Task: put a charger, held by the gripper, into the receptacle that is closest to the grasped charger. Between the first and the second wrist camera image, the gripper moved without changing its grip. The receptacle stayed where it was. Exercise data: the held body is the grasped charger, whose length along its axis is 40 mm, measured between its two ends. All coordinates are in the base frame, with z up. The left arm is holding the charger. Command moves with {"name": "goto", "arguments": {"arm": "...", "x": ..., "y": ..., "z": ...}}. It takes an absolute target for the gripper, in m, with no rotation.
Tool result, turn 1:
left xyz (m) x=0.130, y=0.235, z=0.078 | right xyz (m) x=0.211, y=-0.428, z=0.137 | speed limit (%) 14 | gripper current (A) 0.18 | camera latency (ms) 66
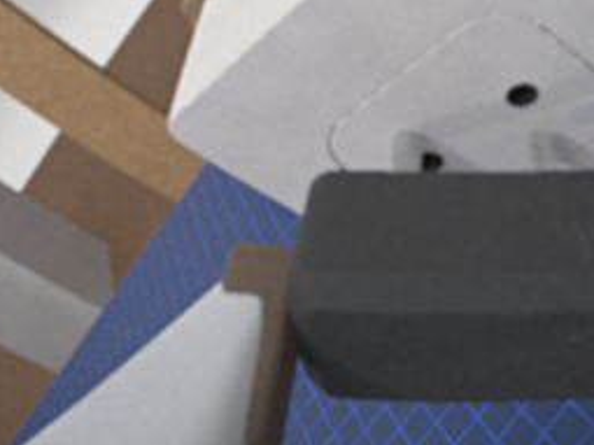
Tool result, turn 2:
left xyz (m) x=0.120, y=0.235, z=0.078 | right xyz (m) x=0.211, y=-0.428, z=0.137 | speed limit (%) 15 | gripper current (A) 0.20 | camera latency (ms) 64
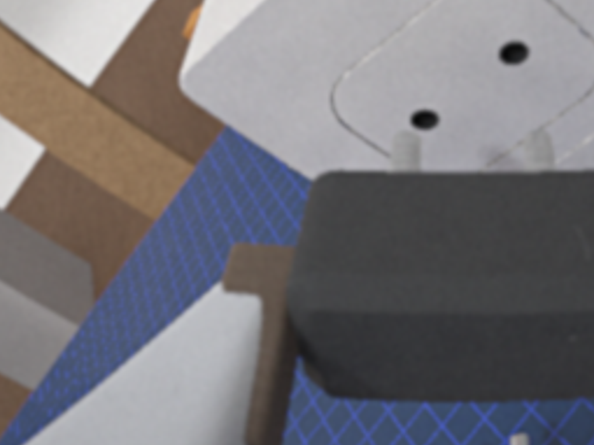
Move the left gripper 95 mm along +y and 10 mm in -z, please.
{"name": "goto", "arguments": {"arm": "left", "x": 0.120, "y": 0.330, "z": 0.068}}
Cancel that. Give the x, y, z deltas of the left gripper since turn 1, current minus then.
x=-0.010, y=0.000, z=0.000
